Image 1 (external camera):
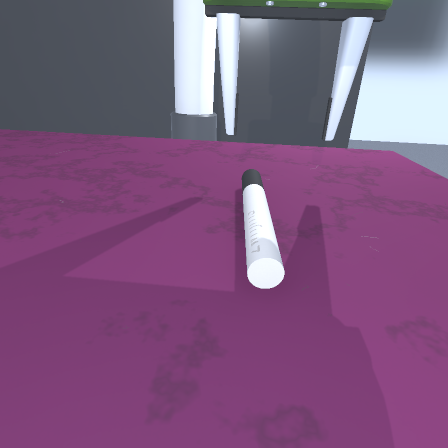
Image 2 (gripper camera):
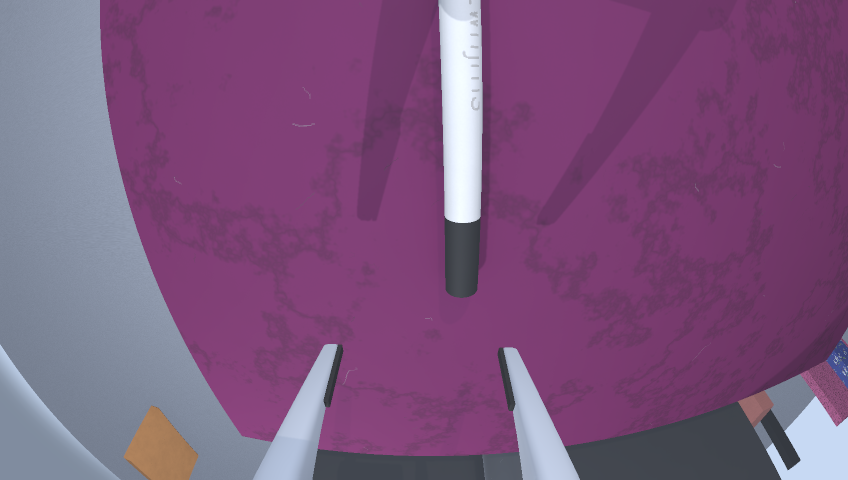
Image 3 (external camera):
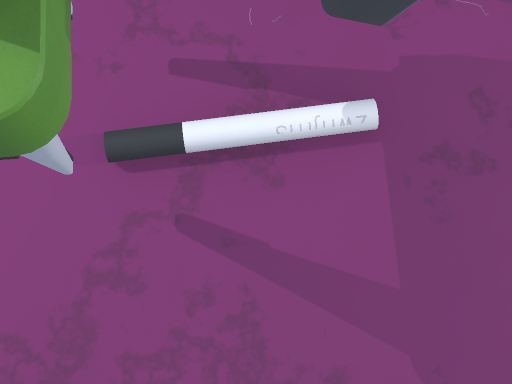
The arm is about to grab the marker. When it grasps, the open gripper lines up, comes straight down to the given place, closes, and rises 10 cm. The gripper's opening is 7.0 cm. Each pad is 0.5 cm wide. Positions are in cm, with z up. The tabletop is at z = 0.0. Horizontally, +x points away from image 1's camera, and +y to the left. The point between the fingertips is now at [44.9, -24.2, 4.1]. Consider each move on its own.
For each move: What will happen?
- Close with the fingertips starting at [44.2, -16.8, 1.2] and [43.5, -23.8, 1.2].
It slips out as the fingers close.
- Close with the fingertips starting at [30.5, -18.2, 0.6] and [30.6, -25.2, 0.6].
It's held firmly, and lifts cleanly.
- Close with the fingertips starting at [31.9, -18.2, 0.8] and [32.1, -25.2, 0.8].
It's held firmly, and lifts cleanly.
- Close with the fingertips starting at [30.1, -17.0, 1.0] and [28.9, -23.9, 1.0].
The fingers miss it, and close on air.
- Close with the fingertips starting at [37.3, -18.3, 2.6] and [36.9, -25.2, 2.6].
The fingers miss it, and close on air.
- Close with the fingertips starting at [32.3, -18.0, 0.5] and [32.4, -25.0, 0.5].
It's held firmly, and lifts cleanly.
